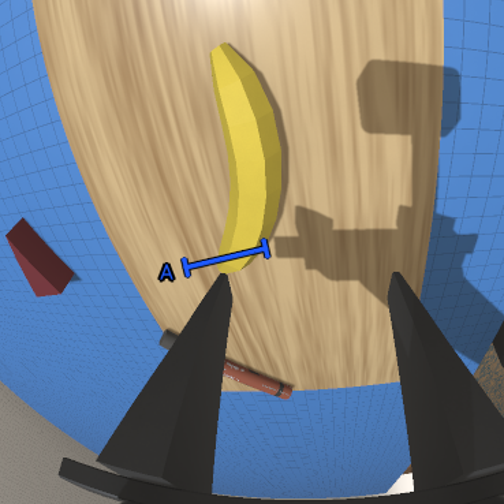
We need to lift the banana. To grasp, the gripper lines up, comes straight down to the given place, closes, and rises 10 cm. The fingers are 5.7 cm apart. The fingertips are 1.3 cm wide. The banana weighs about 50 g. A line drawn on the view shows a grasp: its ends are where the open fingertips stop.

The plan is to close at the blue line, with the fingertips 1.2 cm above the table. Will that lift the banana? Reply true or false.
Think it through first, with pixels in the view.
Open fingertips: (185, 267) and (265, 248)
Way in: a finger hits the banana at (260, 245).
Answer: false
